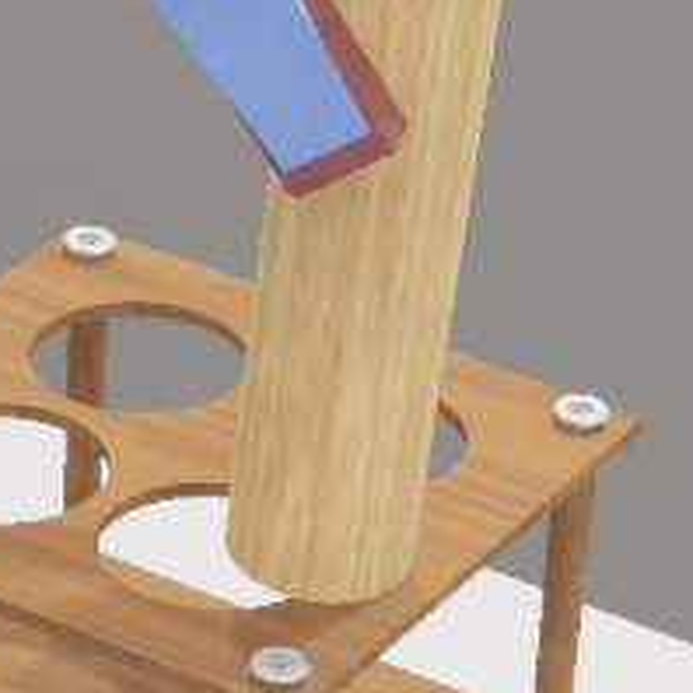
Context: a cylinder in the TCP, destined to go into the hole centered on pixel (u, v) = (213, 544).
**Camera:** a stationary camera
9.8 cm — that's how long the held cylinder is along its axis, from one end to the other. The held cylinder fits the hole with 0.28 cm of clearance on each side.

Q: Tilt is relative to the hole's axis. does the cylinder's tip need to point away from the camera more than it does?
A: no

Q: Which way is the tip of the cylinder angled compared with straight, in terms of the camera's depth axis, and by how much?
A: Away from the camera, 3.5°

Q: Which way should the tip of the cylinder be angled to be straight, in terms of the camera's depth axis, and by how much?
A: Toward the camera, 3.5°

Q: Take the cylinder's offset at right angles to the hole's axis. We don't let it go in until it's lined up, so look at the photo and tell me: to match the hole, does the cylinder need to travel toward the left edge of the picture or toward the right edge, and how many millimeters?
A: Toward the left edge, 12.0 mm

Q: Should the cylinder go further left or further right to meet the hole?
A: left

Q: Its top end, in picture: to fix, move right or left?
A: left

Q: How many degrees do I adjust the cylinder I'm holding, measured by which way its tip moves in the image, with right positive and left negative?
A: 3.6°

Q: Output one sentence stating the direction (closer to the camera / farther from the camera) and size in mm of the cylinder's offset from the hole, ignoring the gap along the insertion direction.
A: The cylinder is 1.7 mm closer to the camera.

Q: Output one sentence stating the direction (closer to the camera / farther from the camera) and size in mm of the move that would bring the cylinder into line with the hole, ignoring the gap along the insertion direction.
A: Move it 1.7 mm farther from the camera.

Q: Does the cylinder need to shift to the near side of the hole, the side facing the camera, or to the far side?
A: far
